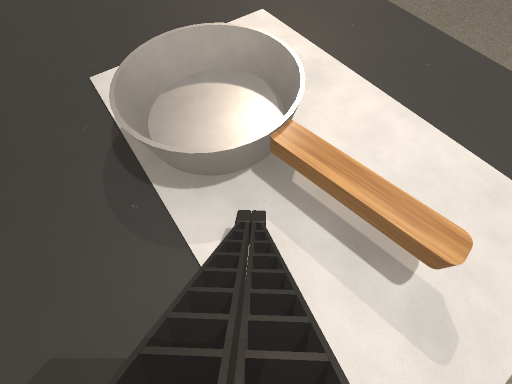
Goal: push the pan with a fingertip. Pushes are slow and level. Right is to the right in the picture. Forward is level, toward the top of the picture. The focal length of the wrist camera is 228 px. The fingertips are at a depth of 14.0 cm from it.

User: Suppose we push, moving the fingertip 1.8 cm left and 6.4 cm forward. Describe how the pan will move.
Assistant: It slides along with almost no turn.

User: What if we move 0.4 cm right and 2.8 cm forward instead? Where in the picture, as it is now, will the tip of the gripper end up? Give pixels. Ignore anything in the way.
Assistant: (257, 181)

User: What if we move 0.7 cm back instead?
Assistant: (251, 231)
